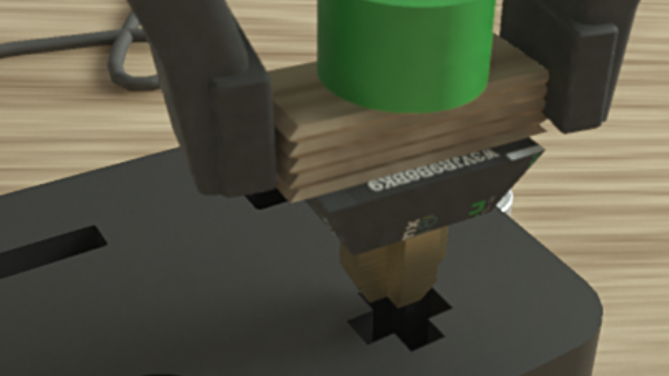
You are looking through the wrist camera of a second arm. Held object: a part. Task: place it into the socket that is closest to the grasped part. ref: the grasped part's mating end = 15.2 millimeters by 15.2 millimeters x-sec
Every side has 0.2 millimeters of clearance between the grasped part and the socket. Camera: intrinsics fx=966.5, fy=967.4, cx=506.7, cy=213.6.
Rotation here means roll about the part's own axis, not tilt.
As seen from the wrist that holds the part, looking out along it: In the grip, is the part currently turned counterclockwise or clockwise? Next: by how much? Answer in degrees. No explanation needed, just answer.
9° counterclockwise
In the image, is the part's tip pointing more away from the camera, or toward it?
away
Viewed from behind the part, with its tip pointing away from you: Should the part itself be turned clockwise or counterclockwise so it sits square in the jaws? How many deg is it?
9° clockwise
